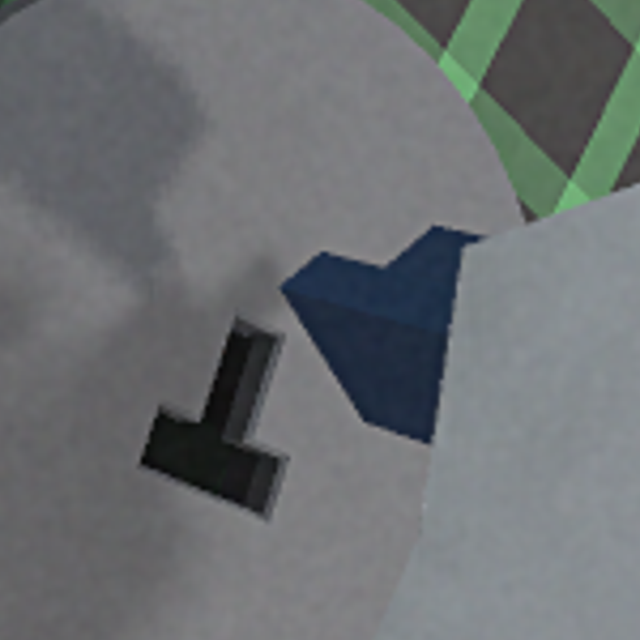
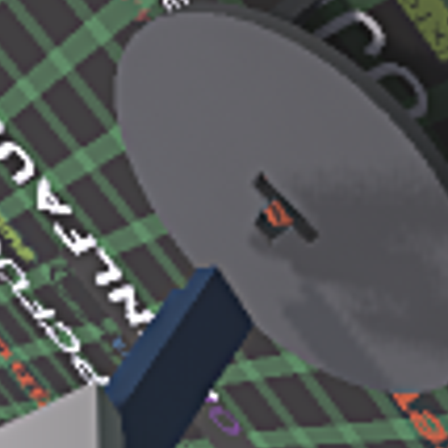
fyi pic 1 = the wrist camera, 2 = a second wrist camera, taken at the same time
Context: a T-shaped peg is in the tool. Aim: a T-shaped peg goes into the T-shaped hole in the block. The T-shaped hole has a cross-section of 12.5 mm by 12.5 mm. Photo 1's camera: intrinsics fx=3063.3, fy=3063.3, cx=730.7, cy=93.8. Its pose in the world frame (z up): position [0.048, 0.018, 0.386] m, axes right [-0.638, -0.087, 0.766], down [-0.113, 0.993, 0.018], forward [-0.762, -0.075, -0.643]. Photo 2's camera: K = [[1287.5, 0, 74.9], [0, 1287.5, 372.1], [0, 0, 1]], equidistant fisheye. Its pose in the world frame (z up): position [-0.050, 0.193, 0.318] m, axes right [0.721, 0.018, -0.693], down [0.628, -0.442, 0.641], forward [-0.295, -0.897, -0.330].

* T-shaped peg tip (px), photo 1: (385, 301)
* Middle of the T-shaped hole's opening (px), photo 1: (233, 408)
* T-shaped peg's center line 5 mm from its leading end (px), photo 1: (422, 311)
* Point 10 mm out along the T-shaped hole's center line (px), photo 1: (327, 420)
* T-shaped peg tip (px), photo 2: (207, 297)
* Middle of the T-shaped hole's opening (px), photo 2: (275, 219)
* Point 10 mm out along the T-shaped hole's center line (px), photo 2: (233, 258)
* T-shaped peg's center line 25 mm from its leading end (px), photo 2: (128, 414)
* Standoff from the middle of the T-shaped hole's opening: 14 mm
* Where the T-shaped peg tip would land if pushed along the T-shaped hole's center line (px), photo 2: (261, 245)
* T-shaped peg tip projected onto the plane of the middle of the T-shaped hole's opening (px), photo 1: (256, 289)
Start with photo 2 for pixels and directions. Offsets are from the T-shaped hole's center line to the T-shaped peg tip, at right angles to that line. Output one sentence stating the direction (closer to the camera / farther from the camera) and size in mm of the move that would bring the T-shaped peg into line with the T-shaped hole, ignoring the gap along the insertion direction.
Move it 9 mm closer to the camera.
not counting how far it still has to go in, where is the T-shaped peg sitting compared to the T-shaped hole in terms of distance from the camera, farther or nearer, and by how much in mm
farther, 9 mm
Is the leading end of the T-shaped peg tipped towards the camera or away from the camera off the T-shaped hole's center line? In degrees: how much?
Away, 9.0°
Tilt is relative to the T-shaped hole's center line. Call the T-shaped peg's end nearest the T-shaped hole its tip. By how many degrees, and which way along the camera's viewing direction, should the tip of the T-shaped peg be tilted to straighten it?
9.0° toward the camera
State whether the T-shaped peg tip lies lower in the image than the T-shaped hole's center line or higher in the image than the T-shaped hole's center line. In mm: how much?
Lower, 1 mm
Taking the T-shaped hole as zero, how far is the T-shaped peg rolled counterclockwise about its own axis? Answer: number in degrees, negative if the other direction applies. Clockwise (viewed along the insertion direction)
-30.1
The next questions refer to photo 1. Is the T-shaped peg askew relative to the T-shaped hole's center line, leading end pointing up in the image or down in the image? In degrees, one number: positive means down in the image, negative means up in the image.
-5.8
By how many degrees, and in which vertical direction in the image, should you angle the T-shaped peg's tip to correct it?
5.8° down
